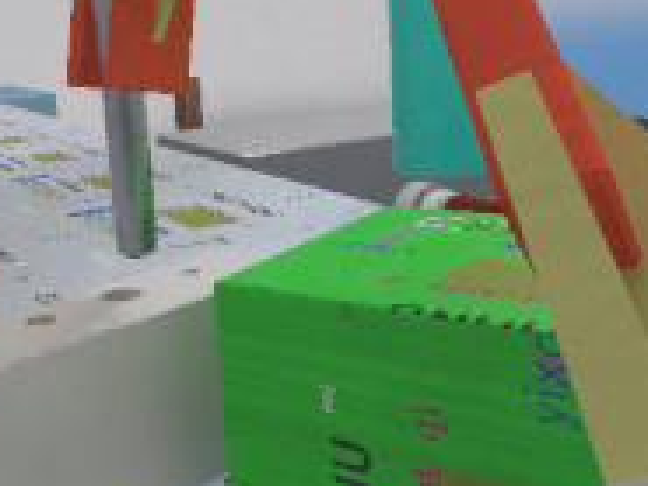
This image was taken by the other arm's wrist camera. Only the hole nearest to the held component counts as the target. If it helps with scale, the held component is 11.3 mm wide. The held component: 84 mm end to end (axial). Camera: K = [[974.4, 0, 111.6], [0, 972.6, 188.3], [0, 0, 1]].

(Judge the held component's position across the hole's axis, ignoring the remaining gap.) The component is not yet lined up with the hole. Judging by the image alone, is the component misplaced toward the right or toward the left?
Toward the right
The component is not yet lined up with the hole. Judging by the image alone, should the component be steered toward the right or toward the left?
Toward the left
